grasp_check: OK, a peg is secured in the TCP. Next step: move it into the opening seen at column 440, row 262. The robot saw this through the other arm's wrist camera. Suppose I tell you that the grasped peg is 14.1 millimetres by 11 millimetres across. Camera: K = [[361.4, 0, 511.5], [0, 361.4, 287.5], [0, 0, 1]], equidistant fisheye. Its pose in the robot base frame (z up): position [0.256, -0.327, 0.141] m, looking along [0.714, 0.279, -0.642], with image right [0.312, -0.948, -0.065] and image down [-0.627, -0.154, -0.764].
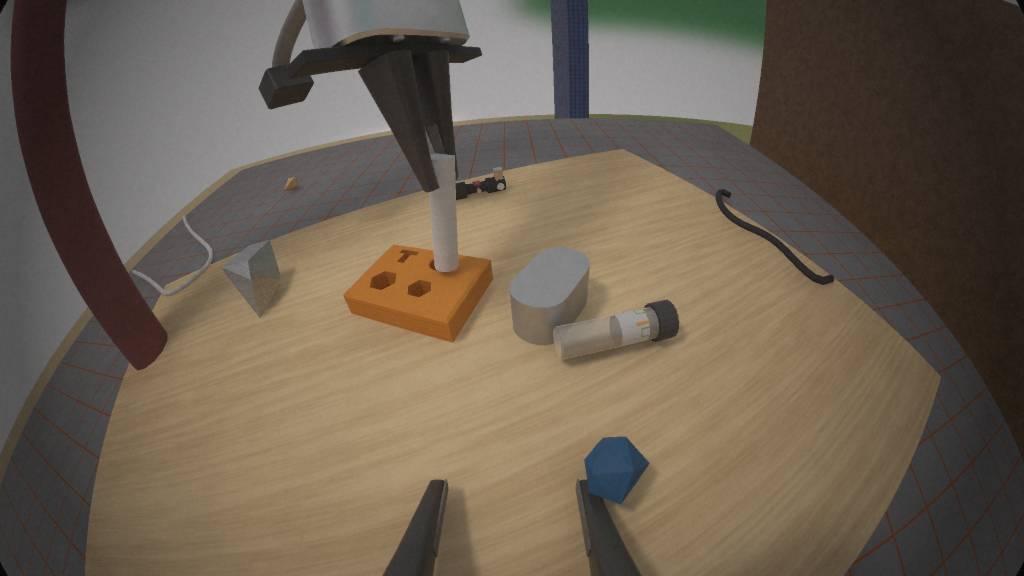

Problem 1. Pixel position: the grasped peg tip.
(446, 265)
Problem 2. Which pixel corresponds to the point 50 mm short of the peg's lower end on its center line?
(442, 183)
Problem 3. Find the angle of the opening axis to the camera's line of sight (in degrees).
56°
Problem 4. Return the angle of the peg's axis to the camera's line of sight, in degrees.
59°
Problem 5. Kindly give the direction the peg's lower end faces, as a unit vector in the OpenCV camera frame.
[-0.03, 0.82, 0.57]
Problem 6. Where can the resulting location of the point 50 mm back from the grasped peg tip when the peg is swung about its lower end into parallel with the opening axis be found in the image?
(430, 186)
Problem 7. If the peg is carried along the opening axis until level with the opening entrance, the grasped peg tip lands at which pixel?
(447, 270)
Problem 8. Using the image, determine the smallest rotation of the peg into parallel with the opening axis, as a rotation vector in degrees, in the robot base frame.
[-4, -7, 0]
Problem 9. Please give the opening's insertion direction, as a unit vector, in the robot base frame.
[0.00, 0.00, -1.00]
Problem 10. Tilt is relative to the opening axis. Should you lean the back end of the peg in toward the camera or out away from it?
toward
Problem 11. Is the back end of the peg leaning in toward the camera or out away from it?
away
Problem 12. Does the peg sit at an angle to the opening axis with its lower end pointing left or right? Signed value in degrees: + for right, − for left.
-7
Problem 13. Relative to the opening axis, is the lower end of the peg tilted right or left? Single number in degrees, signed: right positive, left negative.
-7
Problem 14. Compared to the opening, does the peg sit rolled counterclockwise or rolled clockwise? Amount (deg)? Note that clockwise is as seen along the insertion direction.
Clockwise, 7°
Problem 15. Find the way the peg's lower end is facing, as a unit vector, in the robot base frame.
[-0.12, 0.07, -0.99]
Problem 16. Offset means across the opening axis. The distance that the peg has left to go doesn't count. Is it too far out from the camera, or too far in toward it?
Too far in toward the camera, 10.3 mm.
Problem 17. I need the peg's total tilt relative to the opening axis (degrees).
8°
